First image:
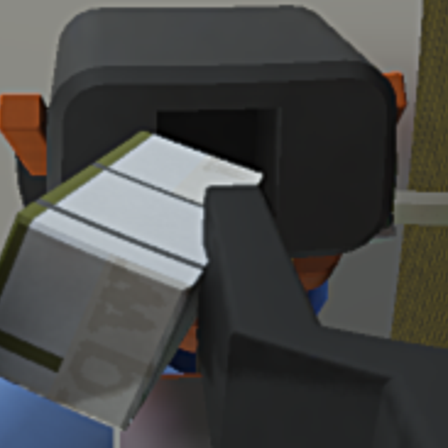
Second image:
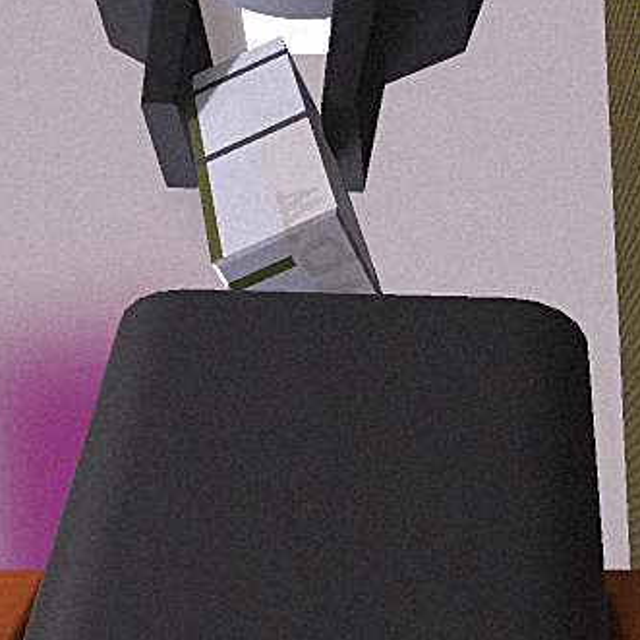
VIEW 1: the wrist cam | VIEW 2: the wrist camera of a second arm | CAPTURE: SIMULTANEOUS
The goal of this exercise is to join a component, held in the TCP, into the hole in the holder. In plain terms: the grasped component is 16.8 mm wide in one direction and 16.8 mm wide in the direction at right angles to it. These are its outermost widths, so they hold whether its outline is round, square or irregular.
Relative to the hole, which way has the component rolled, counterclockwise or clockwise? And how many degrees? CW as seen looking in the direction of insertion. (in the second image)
19° clockwise
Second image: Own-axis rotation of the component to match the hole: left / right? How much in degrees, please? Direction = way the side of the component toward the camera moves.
19° right
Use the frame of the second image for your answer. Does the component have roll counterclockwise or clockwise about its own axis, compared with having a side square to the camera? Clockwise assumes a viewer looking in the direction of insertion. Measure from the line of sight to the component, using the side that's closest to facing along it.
Clockwise
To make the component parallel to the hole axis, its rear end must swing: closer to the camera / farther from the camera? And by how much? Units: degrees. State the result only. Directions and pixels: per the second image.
10° closer
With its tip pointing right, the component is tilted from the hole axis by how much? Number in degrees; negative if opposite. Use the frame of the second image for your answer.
+15
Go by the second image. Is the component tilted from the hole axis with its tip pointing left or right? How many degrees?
15° right
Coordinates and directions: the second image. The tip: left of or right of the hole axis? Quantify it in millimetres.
7 mm left
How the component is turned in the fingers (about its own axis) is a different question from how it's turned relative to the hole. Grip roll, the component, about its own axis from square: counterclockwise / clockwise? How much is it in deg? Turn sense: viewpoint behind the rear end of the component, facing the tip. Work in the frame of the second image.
20° clockwise
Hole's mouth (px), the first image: (217, 166)
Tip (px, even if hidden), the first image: (180, 207)
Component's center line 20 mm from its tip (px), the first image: (144, 246)
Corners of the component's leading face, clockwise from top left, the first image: (145, 135), (257, 176), (214, 278), (105, 235)
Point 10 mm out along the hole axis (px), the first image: (226, 189)
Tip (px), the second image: (301, 286)
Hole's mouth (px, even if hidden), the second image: (343, 382)
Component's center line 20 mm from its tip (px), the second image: (279, 198)
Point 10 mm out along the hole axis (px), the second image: (351, 318)
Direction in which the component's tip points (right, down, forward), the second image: [0.17, 0.56, -0.81]
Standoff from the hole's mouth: 14 mm
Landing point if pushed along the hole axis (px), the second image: (287, 375)
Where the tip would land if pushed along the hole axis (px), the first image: (172, 171)
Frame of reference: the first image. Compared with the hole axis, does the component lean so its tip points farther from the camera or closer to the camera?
Farther
